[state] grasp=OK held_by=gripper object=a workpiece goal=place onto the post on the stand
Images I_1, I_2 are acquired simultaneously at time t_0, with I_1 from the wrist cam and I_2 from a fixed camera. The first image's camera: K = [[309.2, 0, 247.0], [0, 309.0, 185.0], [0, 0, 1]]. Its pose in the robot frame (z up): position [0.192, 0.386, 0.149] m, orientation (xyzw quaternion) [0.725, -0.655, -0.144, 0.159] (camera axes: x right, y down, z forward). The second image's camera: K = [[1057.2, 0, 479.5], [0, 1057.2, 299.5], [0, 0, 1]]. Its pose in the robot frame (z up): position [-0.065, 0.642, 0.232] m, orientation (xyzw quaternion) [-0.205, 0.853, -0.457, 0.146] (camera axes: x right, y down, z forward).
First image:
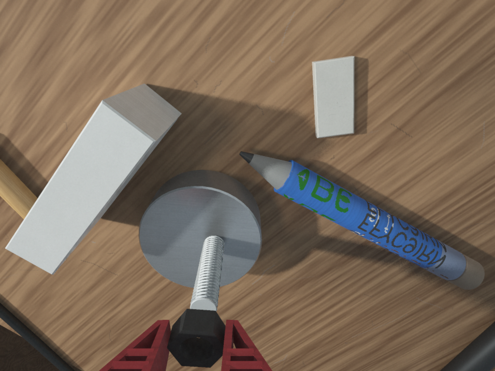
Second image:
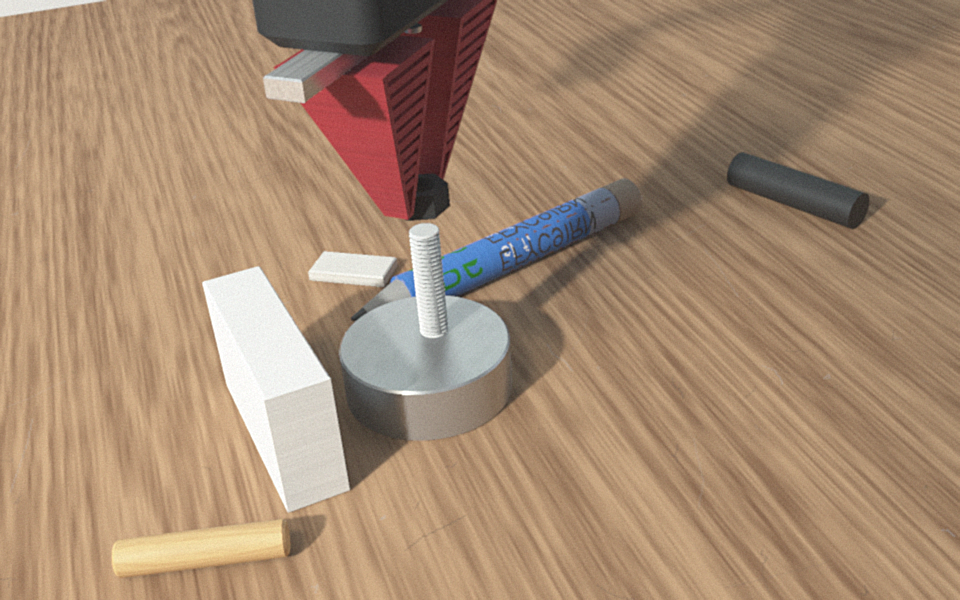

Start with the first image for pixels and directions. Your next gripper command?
It's lined up and straight, so push it straight on.
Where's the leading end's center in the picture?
[200, 326]
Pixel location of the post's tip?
[203, 309]
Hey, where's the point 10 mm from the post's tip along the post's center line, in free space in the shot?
[199, 332]
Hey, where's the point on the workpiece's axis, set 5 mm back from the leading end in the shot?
[198, 339]
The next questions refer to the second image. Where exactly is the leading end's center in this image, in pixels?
[421, 208]
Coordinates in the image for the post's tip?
[424, 230]
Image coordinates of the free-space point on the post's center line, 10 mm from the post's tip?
[421, 202]
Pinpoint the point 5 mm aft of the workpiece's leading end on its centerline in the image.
[420, 194]
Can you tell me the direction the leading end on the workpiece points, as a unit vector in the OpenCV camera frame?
[0.07, 0.84, 0.53]
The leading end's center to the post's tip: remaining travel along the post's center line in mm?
7.7 mm
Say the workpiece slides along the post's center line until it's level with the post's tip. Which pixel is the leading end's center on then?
[423, 229]
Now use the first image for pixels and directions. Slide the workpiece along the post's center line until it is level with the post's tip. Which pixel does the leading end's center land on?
[203, 308]
